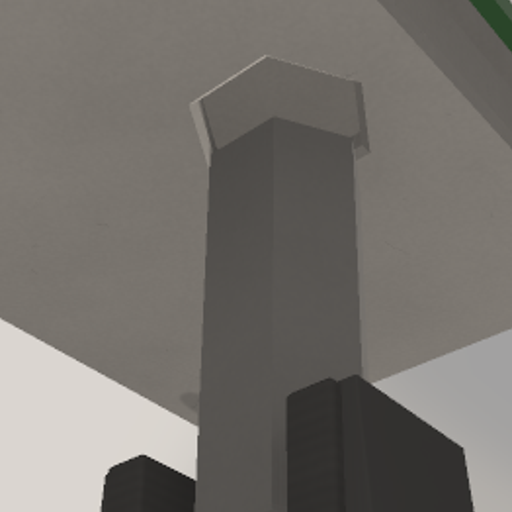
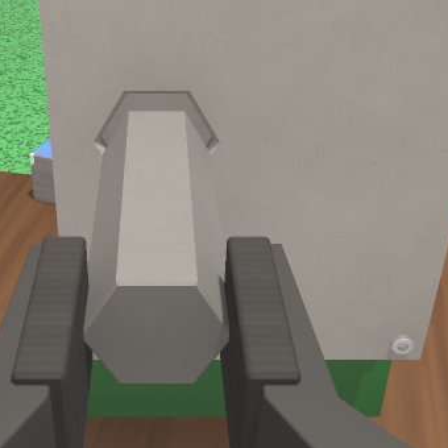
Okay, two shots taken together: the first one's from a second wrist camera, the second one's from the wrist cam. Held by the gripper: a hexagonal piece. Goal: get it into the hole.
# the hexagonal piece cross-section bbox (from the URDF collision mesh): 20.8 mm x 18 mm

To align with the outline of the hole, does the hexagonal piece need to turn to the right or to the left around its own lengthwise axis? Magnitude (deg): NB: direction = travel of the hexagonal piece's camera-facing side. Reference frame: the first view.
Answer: 0°
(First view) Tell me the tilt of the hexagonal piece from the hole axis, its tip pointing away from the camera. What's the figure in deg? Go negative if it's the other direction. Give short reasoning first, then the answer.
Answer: Tip at [286, 171]
30 mm back along its center line: [287, 370]
If it were straight, that would be at [287, 370]
The difference has a component of 0.3 px nearer to the camera
At about 4.54 px/mm, that's 0.3 / 4.54 = 0.1 mm
Its rear end leans asin(0.1 / 30) = 0° that way
Answer: 0
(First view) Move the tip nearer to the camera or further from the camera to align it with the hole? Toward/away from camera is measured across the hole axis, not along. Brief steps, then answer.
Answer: The first view: tip at [286, 171], hole at [281, 129]
The second view: tip at [156, 153], hole at [156, 142]
Let g be the gap along the axis, d the offset away from the first view's camera, and s the offset to the right in the first view
s ≈ 0.6 mm
In the first view it looks 5.3 mm out along the axis: 0.72 g + 0.69 d = 5.3
In the second view it looks 2.1 mm out along the axis: 0.45 g - 0.7 d - 0.55 s = 2.1
Solving: g = 6.6 mm, d = 0.8 mm
Answer: Nearer
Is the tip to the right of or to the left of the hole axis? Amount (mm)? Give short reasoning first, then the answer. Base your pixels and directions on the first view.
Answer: Tip at [286, 171], hole at [281, 129]
Gap along the axis ≈ 6.6 mm
Pushed straight in, it lands at [286, 133]
Its miss has a component of 4.8 px to the right
Scale that way ≈ 7.59 px/mm
Offset = 4.8 / 7.59 = 0.6 mm
Answer: 0.6 mm right
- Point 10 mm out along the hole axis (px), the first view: [281, 188]
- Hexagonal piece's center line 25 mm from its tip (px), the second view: [156, 224]
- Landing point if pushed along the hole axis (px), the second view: [156, 137]
